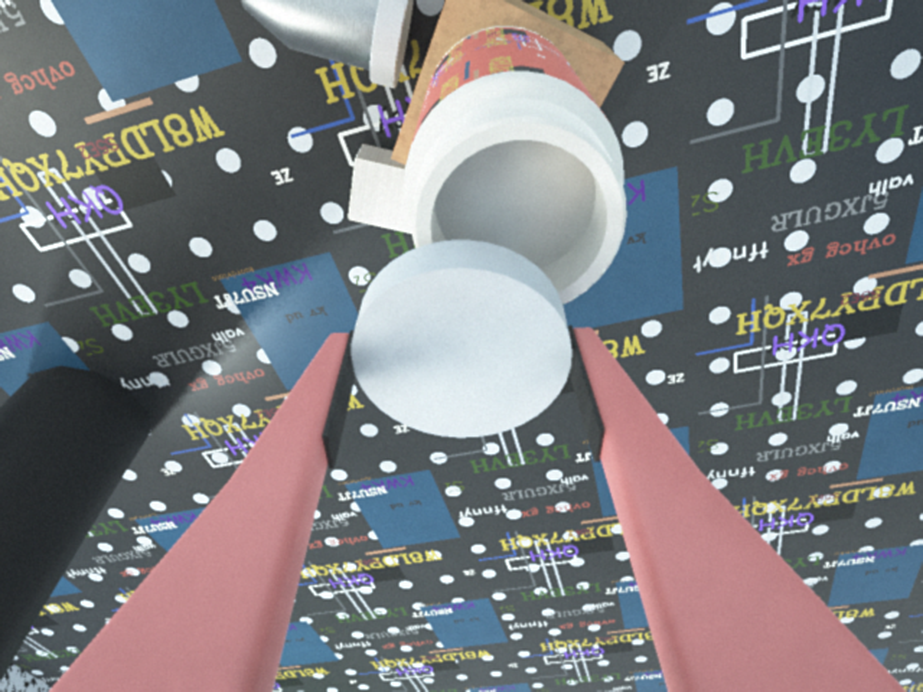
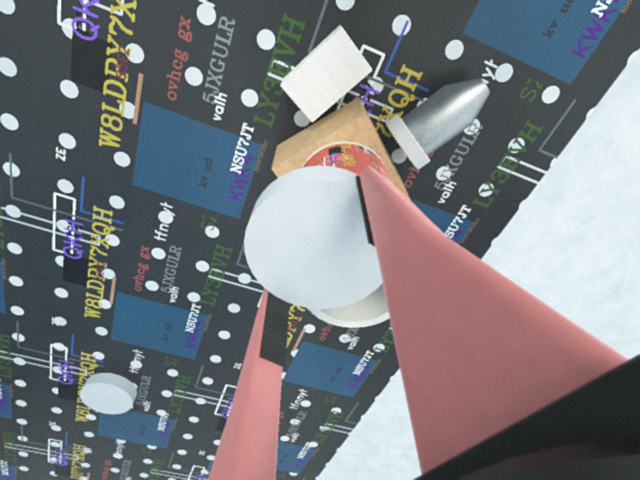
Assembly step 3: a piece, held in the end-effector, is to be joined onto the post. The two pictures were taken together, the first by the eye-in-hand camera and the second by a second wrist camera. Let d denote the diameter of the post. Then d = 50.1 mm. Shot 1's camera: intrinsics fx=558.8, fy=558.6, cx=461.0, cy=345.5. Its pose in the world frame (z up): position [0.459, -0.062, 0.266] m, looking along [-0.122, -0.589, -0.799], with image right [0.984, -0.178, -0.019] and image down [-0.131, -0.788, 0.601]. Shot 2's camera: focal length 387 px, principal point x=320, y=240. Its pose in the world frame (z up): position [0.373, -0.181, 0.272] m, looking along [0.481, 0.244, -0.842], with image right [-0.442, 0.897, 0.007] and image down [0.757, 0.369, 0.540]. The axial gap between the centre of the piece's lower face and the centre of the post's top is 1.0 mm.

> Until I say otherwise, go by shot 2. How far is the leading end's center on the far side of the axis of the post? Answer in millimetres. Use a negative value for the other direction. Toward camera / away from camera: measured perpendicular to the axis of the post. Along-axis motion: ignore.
-28.9

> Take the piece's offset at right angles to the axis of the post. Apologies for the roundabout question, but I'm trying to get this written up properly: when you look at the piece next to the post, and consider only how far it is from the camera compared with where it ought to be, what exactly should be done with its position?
Move it farther from the camera
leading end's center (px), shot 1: x=462, y=330
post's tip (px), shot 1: x=518, y=229
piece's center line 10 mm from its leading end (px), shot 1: x=461, y=355
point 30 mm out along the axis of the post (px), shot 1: x=527, y=297
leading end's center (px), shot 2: x=321, y=232
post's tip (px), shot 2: x=356, y=286
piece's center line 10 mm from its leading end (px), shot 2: x=320, y=246
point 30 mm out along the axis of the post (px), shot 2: x=364, y=340
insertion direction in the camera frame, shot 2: [-0.01, -0.54, 0.84]
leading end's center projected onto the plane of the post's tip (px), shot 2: x=320, y=231
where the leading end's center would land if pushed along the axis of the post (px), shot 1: x=462, y=328

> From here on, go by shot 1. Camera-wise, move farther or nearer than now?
Nearer

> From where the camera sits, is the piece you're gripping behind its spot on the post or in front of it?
Behind
